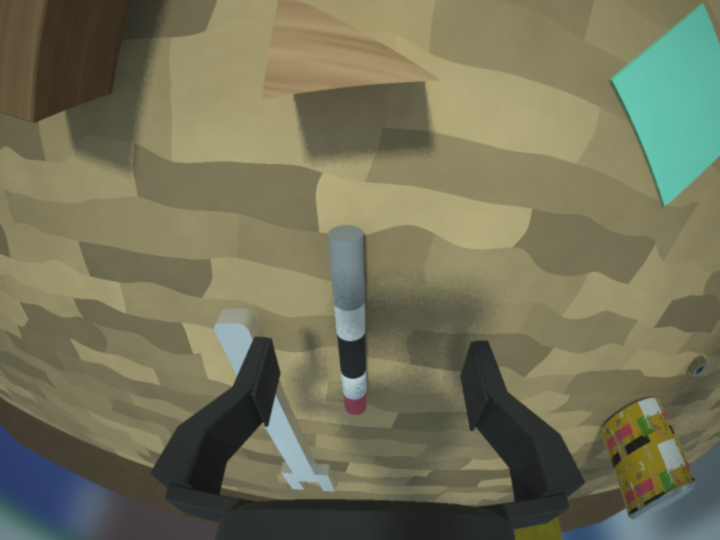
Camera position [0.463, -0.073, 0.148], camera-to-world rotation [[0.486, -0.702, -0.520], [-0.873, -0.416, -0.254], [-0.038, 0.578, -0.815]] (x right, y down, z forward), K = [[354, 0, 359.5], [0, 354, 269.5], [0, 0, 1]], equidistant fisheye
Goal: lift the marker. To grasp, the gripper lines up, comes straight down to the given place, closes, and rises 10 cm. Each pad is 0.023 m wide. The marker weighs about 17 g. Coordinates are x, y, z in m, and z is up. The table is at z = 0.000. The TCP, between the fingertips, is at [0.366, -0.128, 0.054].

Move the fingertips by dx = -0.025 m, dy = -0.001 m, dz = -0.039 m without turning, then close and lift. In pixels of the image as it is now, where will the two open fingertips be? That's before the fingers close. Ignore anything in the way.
[277, 328] and [423, 332]

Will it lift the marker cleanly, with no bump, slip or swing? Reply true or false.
false

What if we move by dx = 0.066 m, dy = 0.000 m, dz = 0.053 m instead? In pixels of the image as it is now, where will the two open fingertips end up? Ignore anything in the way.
[334, 378] and [662, 358]

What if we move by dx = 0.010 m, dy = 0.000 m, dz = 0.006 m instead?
[281, 353] and [483, 355]

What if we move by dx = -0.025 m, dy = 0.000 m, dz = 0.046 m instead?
[236, 472] and [439, 483]

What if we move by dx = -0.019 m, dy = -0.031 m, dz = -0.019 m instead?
[327, 369] and [478, 369]
